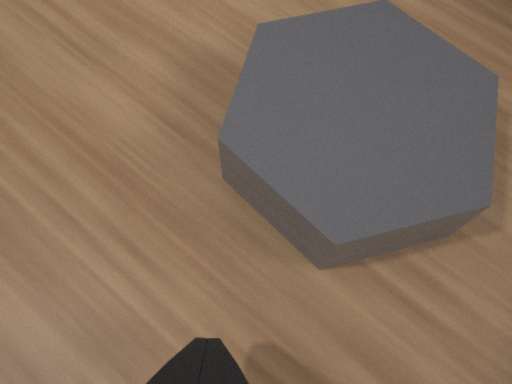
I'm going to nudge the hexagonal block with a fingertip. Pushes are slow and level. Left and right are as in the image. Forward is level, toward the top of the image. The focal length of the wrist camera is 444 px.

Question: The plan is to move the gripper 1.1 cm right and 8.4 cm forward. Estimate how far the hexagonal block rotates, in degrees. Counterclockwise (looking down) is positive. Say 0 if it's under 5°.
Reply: -31

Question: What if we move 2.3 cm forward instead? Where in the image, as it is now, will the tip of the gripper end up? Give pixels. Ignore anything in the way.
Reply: (211, 255)
